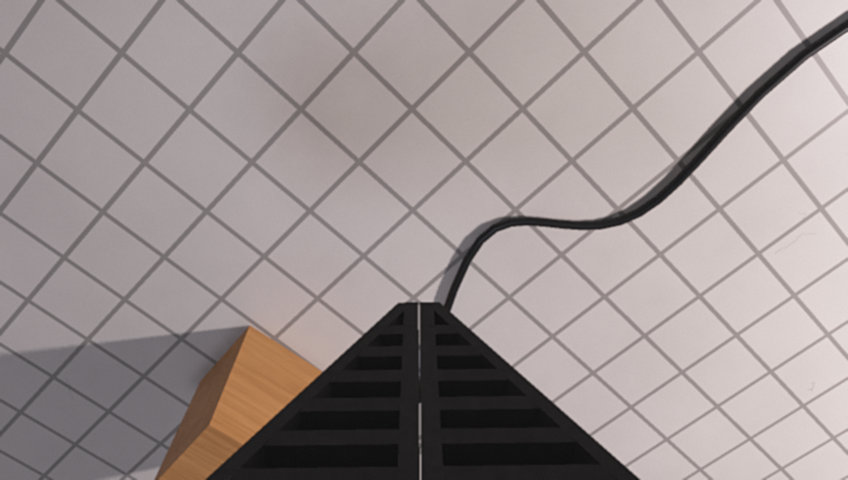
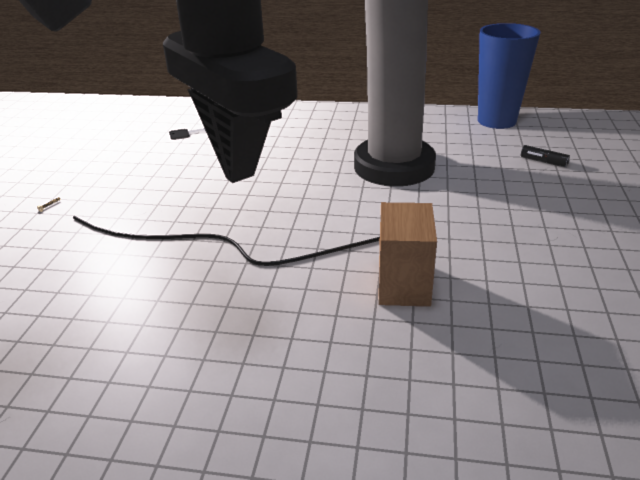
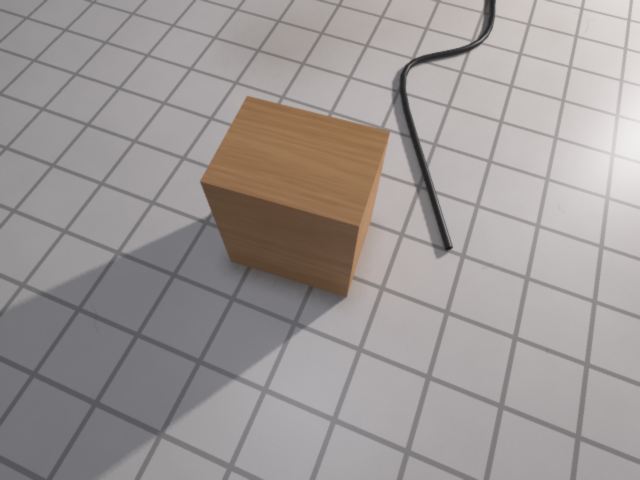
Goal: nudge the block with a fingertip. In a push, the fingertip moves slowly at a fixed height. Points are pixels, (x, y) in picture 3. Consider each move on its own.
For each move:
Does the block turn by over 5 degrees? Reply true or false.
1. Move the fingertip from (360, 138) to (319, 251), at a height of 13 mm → true
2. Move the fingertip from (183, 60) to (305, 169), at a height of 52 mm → true
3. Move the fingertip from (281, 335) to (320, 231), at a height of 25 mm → true
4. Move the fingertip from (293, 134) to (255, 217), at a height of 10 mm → true
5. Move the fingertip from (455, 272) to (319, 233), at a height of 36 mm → true
